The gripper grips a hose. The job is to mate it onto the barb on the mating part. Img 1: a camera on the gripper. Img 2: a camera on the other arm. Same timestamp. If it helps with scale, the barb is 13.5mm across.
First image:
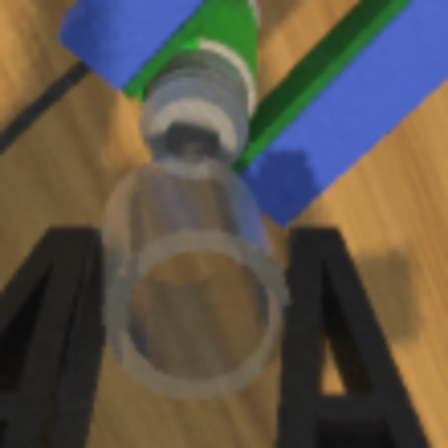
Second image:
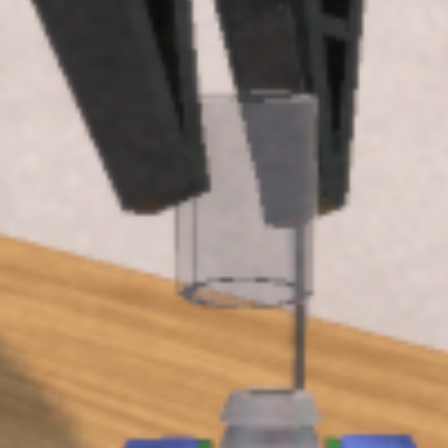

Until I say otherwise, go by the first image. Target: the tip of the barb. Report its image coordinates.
(192, 139)
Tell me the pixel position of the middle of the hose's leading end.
(182, 228)
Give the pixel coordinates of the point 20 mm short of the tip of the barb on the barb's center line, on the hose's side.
(184, 212)
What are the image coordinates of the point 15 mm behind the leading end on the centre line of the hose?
(191, 276)
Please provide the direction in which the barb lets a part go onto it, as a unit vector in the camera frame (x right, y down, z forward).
[-0.07, -0.50, 0.87]
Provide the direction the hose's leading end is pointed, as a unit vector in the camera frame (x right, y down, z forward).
[-0.19, -0.38, 0.91]
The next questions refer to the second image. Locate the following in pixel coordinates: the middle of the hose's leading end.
(245, 292)
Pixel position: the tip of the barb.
(270, 393)
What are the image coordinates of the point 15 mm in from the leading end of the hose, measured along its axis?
(245, 180)
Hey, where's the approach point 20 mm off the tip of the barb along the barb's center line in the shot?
(270, 239)
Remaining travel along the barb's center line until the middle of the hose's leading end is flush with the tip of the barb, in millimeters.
13 mm
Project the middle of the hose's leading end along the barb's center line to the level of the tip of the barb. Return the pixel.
(244, 388)
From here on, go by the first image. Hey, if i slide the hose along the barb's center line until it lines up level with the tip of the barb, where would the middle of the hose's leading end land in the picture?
(187, 182)
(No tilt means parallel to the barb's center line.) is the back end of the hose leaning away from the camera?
no
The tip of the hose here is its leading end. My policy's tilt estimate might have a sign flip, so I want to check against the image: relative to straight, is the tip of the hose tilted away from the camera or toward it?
The tip is tilted away from the camera.
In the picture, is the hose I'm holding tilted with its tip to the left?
Yes
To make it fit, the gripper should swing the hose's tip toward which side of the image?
Right
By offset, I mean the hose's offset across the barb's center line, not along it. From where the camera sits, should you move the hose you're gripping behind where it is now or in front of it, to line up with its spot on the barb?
In front
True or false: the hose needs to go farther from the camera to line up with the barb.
False
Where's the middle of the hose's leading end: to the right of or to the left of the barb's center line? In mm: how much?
0 mm
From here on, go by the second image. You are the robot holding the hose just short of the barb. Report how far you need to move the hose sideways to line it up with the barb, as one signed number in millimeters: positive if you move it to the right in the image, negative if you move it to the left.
+3 mm
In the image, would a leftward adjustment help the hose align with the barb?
No
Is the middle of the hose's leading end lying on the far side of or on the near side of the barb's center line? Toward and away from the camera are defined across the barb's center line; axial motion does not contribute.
Far side
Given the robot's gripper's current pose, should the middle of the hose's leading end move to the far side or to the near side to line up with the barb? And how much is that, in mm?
5 mm to the near side
